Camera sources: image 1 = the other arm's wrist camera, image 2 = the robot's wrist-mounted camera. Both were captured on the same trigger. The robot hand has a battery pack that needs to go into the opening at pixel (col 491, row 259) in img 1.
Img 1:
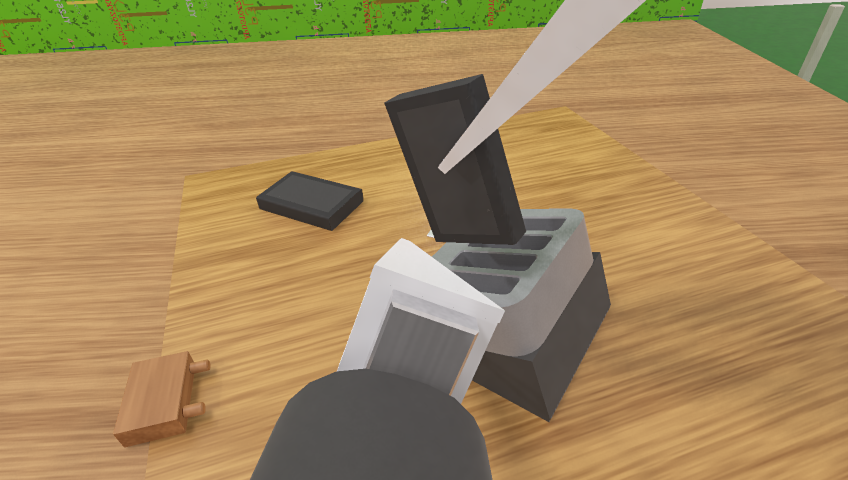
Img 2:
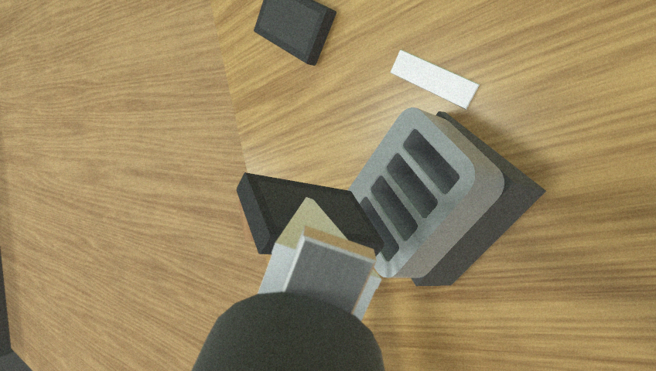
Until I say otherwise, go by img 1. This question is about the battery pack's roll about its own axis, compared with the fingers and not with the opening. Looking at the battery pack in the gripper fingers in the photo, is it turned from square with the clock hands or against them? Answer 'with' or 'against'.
with

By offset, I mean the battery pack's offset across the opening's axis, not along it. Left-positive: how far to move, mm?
-2.2 mm

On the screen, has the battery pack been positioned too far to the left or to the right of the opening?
It has been positioned too far to the left.

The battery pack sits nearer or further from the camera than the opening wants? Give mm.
Nearer, 12.4 mm.
